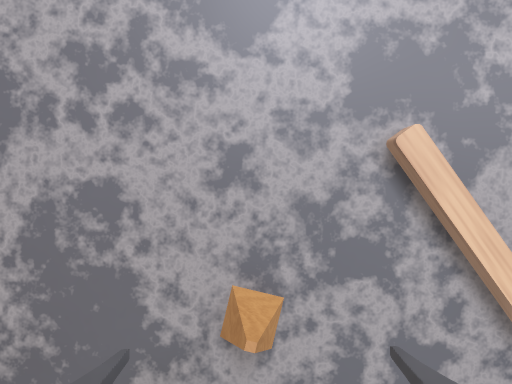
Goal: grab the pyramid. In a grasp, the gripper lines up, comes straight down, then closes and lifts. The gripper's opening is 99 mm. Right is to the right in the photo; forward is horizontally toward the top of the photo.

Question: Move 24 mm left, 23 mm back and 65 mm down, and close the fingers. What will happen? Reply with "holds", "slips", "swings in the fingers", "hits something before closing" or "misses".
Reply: holds
